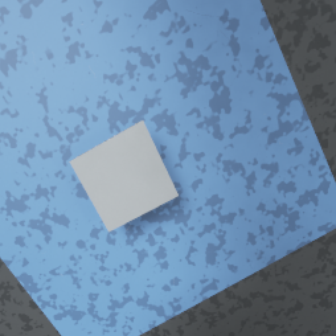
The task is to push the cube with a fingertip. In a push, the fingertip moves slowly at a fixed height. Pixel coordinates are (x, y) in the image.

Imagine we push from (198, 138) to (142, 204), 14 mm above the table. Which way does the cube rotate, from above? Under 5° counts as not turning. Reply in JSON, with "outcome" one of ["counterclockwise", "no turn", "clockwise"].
{"outcome": "clockwise"}
